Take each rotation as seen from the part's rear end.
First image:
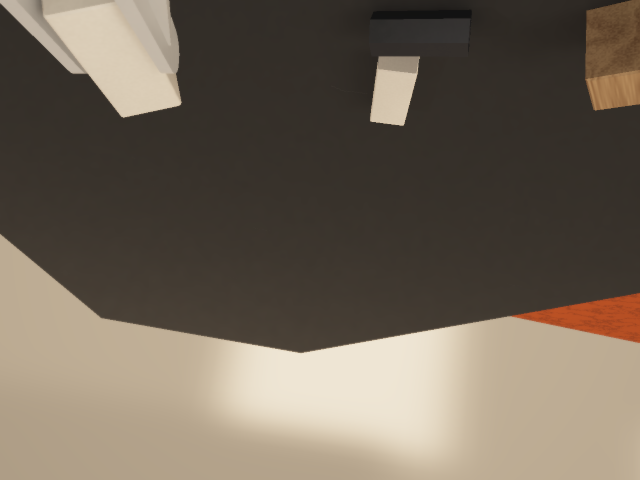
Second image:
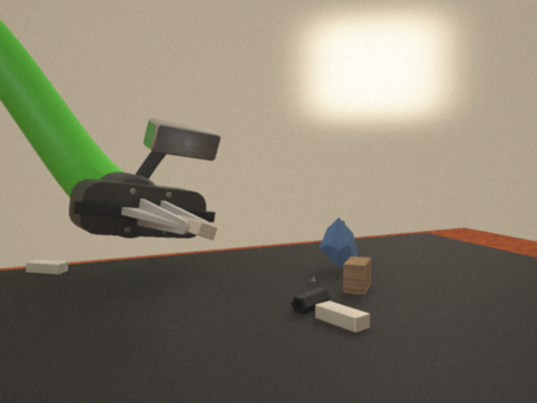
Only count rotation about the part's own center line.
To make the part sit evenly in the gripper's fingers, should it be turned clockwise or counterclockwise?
Clockwise
